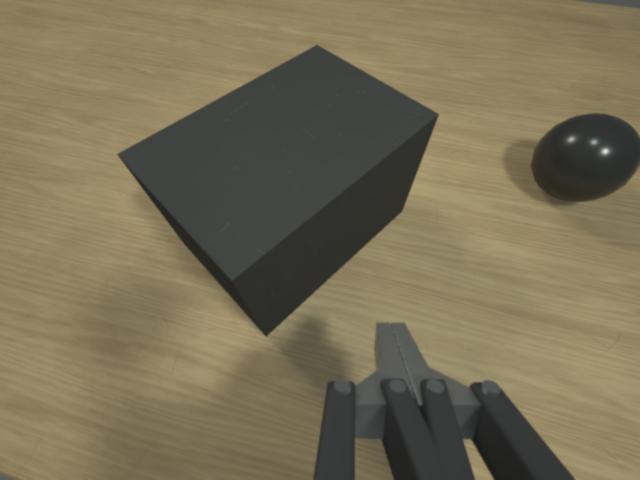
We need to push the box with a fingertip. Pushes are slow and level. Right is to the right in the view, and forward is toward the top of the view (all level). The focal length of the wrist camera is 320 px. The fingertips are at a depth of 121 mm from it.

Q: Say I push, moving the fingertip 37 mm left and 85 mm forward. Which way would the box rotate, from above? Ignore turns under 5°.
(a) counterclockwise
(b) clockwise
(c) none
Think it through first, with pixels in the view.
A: The push goes from (389, 336) to (298, 168).
In the view, it goes mostly up.
The center of mass is at (291, 189). Projected to the push's height, it's at (287, 150).
The push's line passes through the center of mass.
Pushing up, through the center of mass, slides it with almost no turn.
Answer: c

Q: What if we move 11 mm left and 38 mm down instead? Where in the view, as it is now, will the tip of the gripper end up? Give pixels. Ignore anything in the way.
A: (351, 355)

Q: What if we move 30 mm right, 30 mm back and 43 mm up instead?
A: (581, 430)

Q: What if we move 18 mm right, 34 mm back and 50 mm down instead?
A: (416, 437)

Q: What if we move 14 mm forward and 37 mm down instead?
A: (372, 325)

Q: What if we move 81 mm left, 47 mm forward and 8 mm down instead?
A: (205, 241)

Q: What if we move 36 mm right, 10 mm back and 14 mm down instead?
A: (476, 369)

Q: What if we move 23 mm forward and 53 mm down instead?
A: (367, 316)

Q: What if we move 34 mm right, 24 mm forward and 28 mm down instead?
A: (442, 301)
